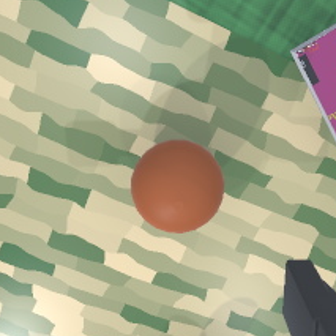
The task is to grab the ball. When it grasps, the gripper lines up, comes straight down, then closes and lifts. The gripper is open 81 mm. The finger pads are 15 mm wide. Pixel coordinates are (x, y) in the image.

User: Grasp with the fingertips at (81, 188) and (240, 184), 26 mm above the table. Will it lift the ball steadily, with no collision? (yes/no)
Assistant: yes
